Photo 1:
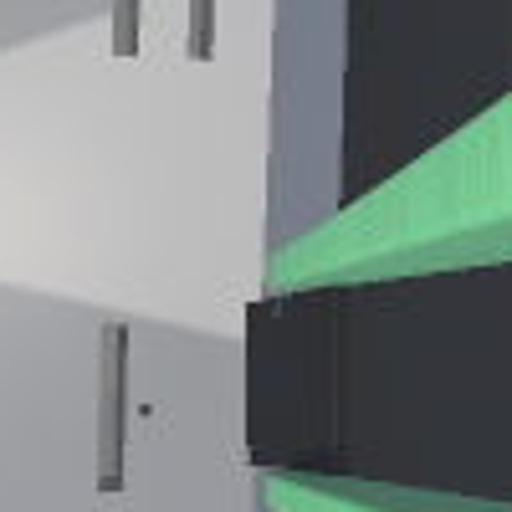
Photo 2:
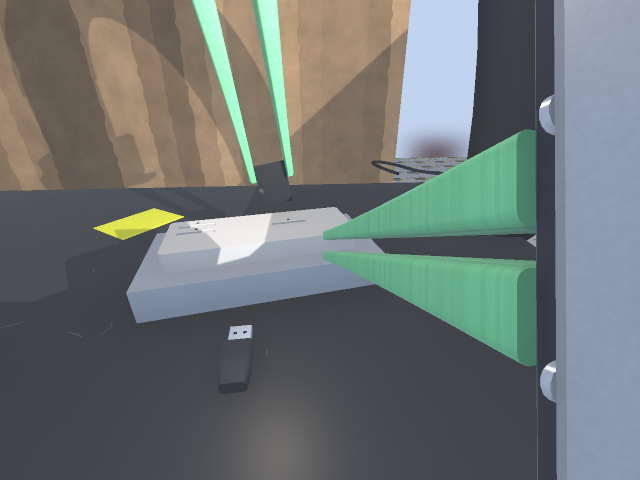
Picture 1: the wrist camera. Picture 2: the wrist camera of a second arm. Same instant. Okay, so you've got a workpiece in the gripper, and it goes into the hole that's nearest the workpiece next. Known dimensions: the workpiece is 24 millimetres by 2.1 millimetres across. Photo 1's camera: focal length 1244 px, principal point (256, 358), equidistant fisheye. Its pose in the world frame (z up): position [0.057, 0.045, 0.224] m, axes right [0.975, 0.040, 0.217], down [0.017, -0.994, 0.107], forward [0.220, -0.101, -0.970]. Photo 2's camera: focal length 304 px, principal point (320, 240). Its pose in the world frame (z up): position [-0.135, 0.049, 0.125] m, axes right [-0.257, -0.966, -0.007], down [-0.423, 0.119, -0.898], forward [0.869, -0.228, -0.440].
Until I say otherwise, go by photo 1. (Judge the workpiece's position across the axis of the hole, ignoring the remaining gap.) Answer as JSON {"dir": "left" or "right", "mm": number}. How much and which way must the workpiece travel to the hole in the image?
{"dir": "left", "mm": 20.1}

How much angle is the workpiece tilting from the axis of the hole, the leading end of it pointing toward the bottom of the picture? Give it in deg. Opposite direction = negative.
8.0

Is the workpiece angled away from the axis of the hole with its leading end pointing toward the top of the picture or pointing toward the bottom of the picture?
down

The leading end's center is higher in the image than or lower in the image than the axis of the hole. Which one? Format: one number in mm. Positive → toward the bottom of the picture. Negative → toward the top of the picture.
-4.5

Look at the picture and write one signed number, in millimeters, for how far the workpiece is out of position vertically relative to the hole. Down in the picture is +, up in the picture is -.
-4.5 mm

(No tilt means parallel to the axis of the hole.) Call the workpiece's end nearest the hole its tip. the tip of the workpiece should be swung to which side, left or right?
right

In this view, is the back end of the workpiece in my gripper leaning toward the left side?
No
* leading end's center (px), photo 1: (253, 384)
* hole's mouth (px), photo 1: (112, 409)
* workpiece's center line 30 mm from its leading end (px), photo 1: (334, 380)
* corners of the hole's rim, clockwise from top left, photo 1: (102, 325), (127, 325), (123, 491), (98, 491)
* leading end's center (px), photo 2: (278, 203)
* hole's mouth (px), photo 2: (289, 222)
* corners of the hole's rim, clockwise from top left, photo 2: (272, 222), (305, 219), (306, 221), (272, 224)
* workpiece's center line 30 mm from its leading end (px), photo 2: (269, 165)
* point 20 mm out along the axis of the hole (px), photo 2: (287, 196)
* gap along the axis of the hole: 8.6 mm
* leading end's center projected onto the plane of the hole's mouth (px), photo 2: (278, 213)
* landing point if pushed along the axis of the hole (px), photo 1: (241, 377)

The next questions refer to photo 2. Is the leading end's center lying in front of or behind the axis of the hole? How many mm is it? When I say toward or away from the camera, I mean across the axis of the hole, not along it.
behind, 19.0 mm
